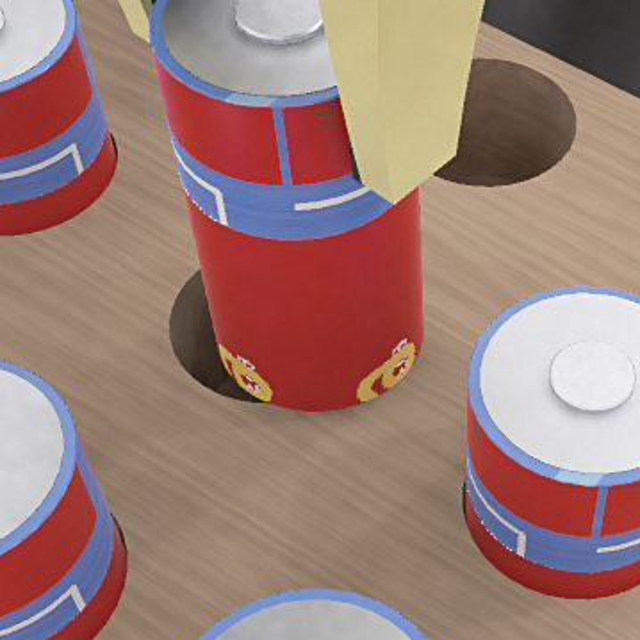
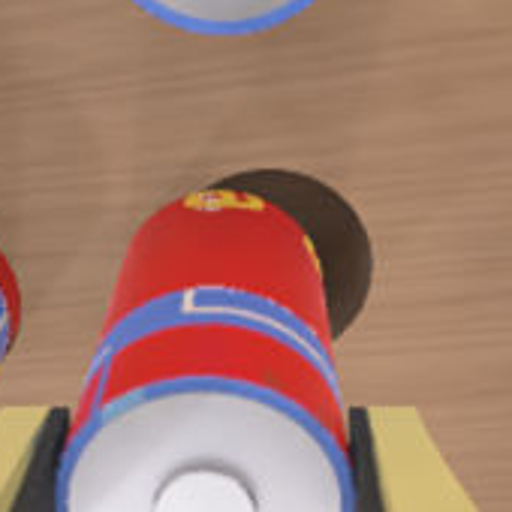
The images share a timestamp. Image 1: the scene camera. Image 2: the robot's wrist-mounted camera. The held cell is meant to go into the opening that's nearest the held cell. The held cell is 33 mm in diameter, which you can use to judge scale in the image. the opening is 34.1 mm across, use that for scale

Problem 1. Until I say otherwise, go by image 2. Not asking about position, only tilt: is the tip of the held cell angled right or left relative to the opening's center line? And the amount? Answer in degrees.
left, 1.0°
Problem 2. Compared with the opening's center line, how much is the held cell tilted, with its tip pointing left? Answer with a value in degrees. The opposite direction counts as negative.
1.0
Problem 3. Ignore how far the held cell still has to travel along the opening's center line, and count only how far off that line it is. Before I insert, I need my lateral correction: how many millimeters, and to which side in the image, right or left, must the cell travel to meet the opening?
7.7 mm, right
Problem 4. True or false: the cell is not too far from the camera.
False
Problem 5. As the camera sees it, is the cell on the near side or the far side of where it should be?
the far side
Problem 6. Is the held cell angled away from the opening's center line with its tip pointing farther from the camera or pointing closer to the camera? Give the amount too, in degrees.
closer, 0.8°
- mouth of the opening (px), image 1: (275, 318)
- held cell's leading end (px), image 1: (321, 331)
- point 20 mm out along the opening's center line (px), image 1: (261, 234)
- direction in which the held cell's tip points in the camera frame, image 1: [-0.04, 0.59, 0.81]
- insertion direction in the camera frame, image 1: [-0.05, 0.57, 0.82]
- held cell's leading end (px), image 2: (221, 286)
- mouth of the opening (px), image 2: (269, 269)
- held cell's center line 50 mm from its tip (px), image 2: (209, 454)
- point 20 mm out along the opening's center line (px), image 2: (269, 320)
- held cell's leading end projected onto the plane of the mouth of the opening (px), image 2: (221, 284)
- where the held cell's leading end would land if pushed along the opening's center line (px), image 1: (322, 334)
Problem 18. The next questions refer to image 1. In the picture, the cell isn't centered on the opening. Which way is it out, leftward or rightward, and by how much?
Rightward, 7.0 mm
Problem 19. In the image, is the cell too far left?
No
